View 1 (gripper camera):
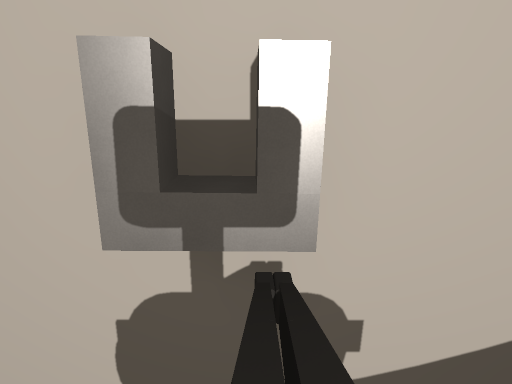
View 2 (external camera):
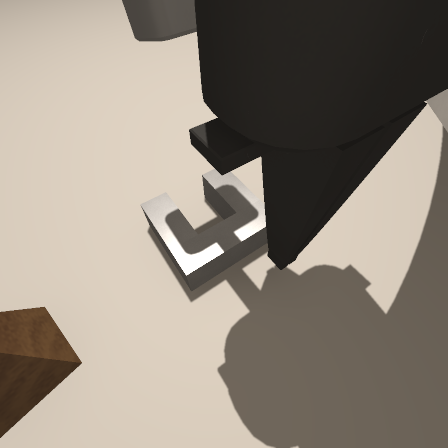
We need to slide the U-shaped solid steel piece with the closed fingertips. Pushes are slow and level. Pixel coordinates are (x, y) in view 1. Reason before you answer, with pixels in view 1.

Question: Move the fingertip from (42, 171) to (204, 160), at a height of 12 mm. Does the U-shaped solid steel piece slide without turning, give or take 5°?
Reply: Center of mass: (212, 160)
The line of the push goes through the center of mass.
That leaves almost no lever to turn it.
Answer: Yes.
